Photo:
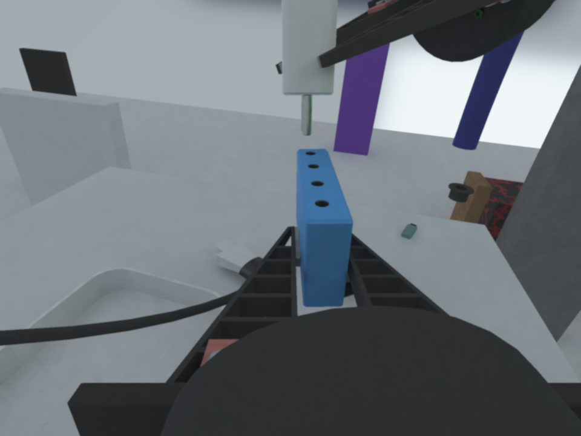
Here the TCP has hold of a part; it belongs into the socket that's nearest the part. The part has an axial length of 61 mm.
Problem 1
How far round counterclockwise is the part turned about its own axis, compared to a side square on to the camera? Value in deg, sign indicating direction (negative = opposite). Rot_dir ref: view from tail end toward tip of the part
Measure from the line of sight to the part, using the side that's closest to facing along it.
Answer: 3
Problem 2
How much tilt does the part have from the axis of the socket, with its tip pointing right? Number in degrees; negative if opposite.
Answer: 1
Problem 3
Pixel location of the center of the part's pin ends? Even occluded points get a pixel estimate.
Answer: (306, 133)
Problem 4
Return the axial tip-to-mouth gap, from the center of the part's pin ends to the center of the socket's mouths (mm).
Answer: 12.7 mm
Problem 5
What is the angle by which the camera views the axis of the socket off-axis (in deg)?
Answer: 69°
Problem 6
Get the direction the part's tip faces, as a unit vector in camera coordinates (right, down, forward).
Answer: [0.00, 0.94, 0.34]
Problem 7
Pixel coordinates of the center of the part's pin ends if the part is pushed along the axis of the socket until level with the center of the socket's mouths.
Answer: (305, 156)
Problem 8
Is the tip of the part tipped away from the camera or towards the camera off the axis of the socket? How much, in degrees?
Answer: Towards, 11°
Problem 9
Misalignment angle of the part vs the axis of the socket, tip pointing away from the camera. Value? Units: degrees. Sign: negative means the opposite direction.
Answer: -11
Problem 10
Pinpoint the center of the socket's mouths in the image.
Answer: (312, 159)
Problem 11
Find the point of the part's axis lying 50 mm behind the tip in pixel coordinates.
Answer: (308, 25)
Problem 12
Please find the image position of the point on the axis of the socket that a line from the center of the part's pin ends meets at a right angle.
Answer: (312, 136)
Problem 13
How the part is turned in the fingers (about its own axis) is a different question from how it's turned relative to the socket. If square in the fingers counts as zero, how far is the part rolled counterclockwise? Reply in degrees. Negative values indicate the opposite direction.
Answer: -28
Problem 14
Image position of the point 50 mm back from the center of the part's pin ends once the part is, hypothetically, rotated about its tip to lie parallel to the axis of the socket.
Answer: (309, 22)
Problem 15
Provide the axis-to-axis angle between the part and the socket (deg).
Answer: 11°
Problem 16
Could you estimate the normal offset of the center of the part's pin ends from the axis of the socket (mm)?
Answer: 5.8 mm
